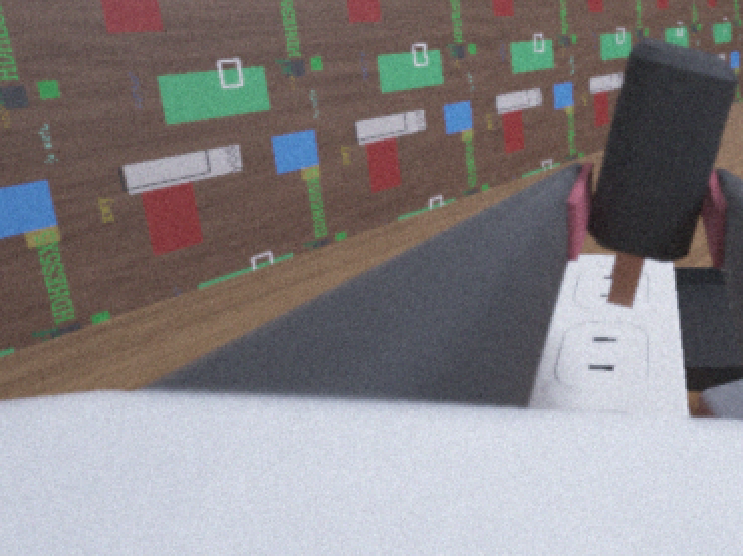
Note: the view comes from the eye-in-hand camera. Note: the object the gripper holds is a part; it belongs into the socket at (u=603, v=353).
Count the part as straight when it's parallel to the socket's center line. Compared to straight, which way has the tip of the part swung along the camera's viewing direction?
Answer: Away from the camera
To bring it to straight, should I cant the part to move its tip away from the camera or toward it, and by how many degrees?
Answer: Tip toward the camera, 2°
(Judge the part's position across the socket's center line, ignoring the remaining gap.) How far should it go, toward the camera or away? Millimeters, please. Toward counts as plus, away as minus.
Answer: -14 mm
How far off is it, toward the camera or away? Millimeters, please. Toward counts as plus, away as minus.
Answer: +14 mm
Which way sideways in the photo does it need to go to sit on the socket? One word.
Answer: left
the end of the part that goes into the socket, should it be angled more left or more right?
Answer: right
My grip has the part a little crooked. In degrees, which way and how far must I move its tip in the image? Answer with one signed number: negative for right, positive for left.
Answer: -12°
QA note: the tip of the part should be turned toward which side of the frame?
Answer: Right
